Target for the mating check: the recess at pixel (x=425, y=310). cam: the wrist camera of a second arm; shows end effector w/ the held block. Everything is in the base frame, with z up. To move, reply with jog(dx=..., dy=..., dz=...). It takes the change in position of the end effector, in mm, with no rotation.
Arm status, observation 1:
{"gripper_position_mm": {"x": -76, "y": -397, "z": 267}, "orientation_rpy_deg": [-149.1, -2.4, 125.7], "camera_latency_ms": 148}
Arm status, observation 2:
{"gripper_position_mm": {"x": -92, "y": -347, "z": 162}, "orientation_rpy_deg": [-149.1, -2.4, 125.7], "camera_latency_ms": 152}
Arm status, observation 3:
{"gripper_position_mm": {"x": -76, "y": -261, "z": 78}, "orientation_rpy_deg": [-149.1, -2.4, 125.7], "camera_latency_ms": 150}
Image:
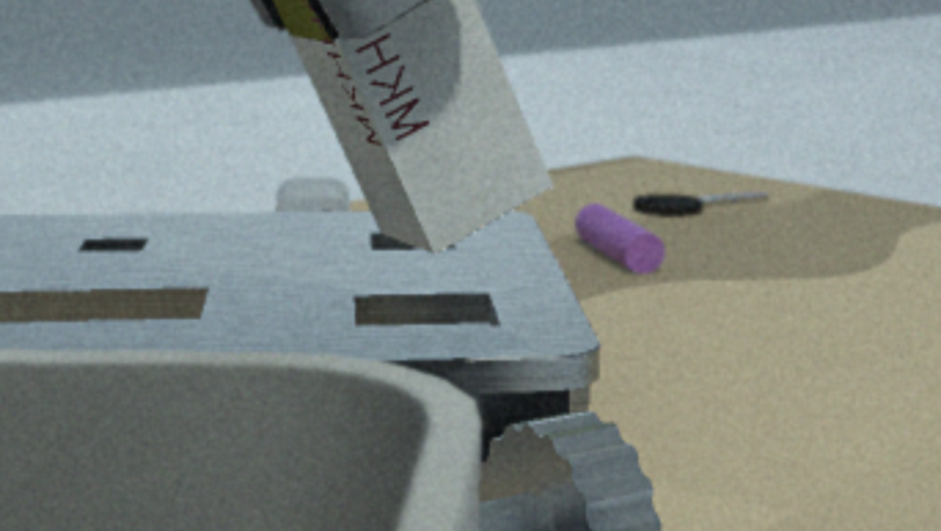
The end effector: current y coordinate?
-261

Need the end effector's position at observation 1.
{"x": -76, "y": -397, "z": 267}

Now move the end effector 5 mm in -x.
jog(dx=-5, dy=0, dz=0)
